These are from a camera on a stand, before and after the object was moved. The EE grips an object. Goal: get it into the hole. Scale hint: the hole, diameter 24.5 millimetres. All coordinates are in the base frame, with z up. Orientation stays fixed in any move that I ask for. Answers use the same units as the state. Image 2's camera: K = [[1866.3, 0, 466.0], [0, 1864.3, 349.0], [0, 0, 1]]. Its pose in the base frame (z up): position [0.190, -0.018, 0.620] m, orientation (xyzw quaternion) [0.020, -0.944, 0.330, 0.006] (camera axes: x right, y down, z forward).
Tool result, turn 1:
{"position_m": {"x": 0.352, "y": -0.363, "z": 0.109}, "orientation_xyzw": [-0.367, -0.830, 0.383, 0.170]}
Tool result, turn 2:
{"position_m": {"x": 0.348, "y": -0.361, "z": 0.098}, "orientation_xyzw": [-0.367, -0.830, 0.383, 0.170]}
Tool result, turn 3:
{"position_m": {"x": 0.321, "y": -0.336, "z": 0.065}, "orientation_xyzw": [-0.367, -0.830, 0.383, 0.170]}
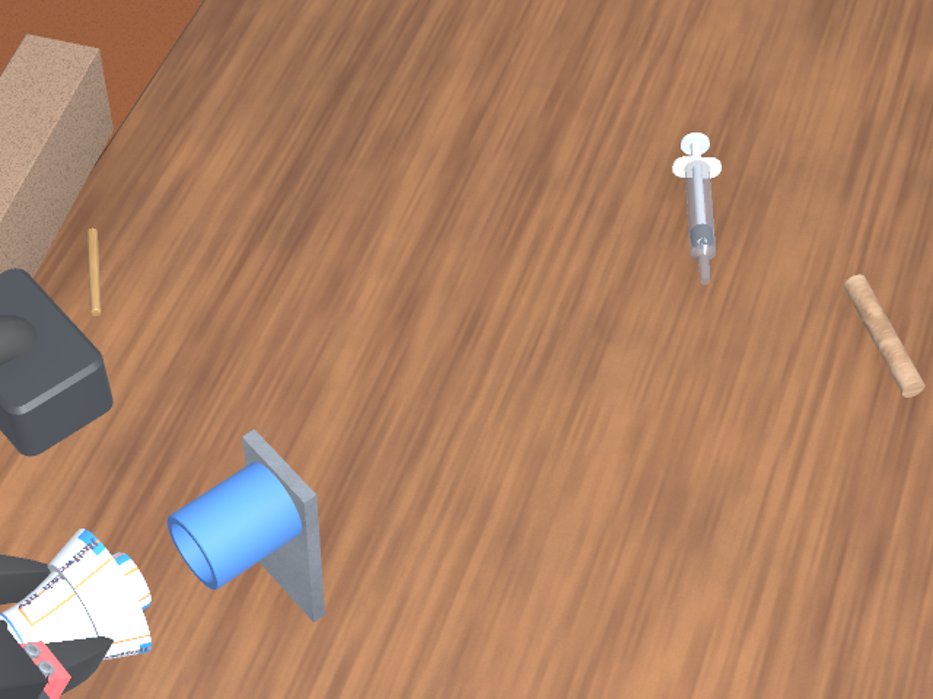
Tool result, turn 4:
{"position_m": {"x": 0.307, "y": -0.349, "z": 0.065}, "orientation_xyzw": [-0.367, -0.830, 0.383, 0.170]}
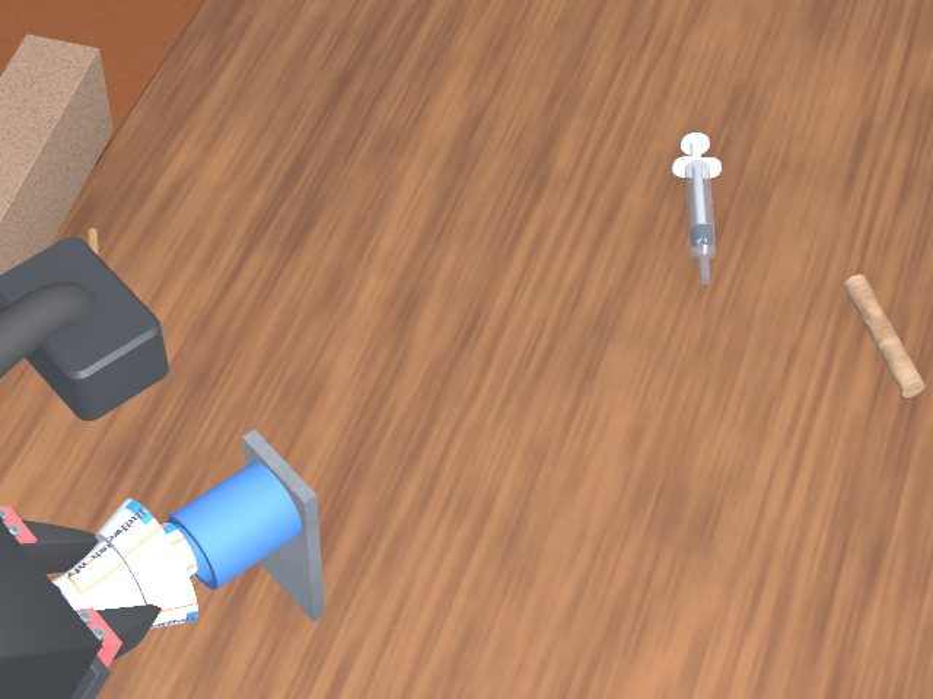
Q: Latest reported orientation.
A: [-0.367, -0.830, 0.383, 0.170]
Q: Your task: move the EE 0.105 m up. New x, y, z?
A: {"x": 0.307, "y": -0.349, "z": 0.170}
